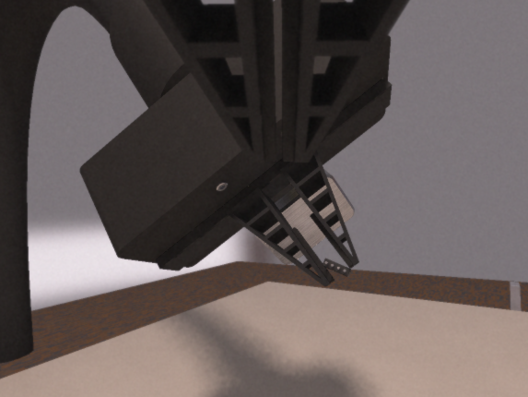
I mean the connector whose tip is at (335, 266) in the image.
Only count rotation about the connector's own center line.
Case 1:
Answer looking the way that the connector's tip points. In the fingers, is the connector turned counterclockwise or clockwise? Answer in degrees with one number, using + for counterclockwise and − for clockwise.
-30
